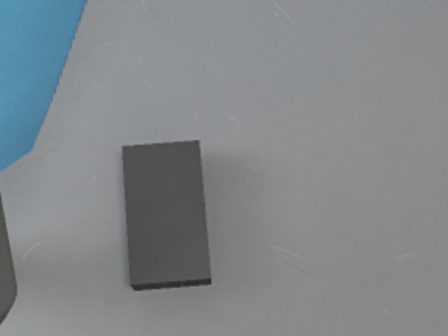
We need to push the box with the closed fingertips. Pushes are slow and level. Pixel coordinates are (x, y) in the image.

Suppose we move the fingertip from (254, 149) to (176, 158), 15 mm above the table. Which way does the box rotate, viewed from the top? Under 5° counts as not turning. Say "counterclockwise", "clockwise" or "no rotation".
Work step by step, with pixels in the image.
In the image, it goes mostly left.
The center of mass is at (166, 215).
The push's line passes above the center of mass.
Pushing left, above the center of mass, turns it counterclockwise.
Answer: counterclockwise
